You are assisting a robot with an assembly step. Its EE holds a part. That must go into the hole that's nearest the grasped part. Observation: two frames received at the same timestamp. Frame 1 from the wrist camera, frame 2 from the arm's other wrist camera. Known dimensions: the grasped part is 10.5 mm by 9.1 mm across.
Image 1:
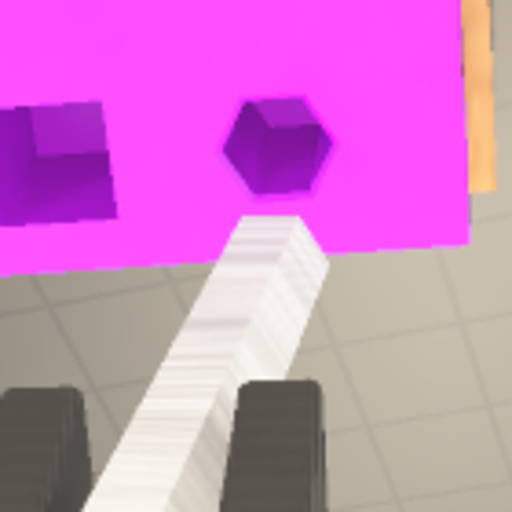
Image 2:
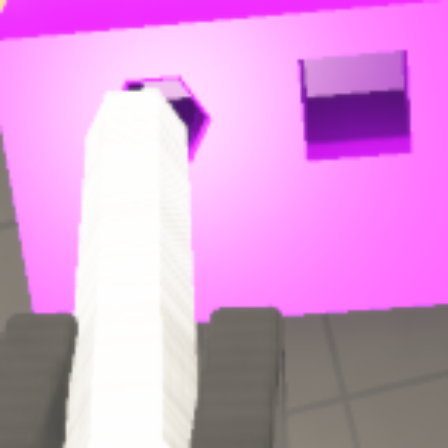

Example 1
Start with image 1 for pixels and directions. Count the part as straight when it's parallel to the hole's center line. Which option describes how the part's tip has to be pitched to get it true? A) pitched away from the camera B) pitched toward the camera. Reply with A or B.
B
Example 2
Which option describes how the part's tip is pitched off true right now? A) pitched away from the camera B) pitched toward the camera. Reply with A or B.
A
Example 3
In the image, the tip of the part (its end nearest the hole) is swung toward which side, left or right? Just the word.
right
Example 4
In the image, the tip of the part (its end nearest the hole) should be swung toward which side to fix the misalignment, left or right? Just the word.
left
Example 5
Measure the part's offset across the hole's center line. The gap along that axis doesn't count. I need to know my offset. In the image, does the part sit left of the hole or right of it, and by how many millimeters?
Right of it, 2 mm
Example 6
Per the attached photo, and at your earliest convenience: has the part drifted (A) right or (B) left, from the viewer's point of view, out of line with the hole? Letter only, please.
A
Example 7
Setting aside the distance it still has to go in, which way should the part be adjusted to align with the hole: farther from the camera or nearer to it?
Nearer
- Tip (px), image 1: (273, 263)
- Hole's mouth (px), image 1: (276, 148)
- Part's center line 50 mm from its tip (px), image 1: (164, 496)
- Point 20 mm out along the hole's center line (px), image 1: (260, 222)
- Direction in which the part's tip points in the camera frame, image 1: [0.17, -0.47, 0.87]
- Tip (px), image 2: (136, 130)
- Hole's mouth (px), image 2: (158, 123)
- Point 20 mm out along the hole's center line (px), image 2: (144, 191)
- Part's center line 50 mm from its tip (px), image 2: (133, 376)
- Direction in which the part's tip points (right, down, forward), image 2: [-0.03, -0.57, 0.82]
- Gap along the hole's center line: 16 mm
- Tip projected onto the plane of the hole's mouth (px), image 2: (149, 78)
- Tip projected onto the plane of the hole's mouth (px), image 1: (286, 200)
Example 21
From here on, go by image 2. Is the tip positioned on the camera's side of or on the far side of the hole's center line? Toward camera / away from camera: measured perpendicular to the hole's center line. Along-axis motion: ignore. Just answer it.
Camera's side
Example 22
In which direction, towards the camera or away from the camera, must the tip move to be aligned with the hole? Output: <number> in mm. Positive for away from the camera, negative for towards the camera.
5
